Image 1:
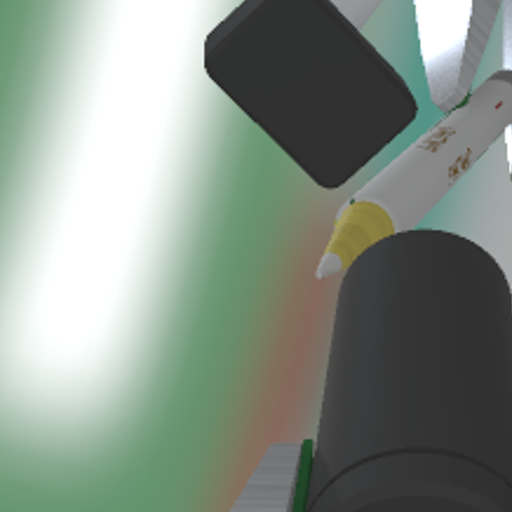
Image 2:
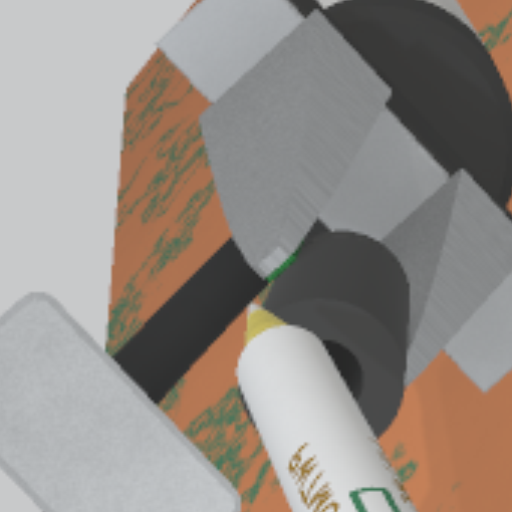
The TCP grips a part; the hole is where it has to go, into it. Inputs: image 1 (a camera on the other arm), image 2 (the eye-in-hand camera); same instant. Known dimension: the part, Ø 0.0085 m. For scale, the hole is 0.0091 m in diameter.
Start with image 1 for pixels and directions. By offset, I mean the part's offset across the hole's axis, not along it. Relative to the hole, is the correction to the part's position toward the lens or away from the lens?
Toward the lens

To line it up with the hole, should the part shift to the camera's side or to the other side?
the camera's side

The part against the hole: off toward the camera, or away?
away

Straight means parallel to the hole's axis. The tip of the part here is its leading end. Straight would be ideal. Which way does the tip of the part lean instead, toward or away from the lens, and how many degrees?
Toward the lens, 5°

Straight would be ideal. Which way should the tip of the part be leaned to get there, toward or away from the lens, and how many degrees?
Away from the lens, 5°

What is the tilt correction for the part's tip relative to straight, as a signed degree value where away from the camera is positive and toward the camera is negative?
+5°

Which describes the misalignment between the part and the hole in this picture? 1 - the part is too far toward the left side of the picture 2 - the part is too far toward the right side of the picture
1

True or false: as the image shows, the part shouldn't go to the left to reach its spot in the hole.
True

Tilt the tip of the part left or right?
Right

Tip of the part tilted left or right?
Left
